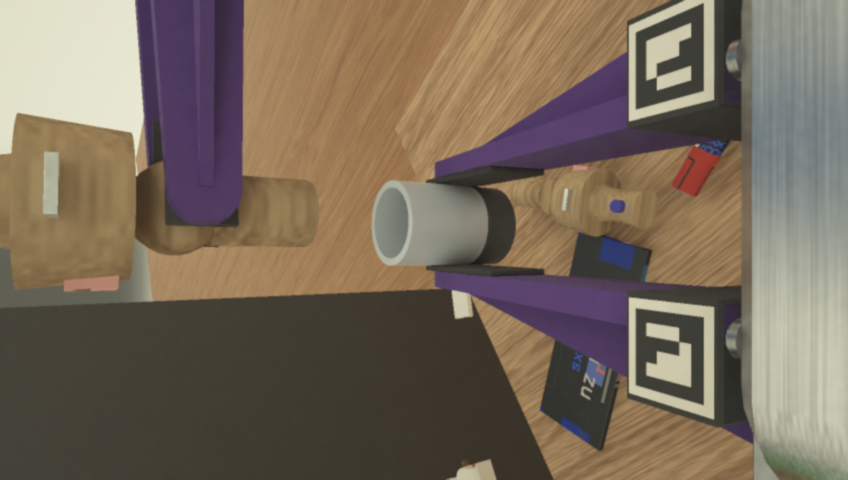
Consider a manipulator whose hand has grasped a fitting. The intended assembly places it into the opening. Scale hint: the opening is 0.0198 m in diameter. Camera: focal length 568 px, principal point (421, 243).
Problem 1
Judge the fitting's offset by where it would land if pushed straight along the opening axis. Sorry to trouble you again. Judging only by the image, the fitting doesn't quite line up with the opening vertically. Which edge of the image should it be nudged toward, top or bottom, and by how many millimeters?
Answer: Bottom, 1.7 mm
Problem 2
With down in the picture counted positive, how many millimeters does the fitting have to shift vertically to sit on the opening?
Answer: 1.7 mm
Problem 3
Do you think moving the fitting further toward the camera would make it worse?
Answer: No
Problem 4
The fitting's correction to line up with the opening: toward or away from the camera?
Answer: Toward
